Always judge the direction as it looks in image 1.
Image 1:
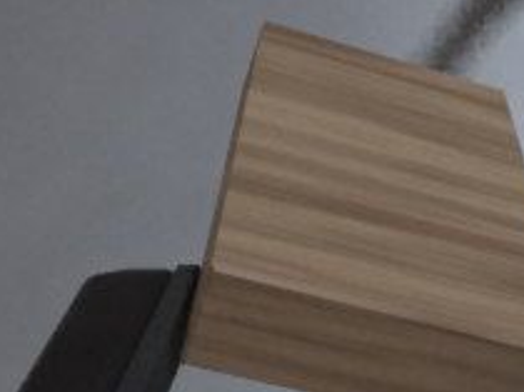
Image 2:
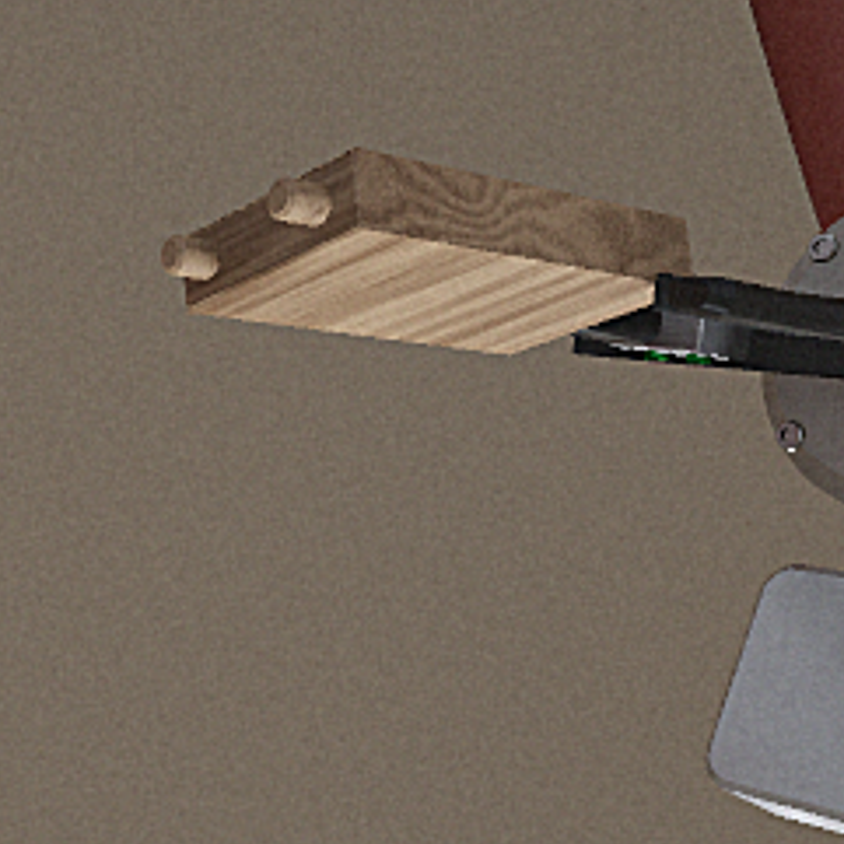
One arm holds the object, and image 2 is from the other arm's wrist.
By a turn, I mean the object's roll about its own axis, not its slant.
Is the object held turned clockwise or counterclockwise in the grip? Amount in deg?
Clockwise, 20°
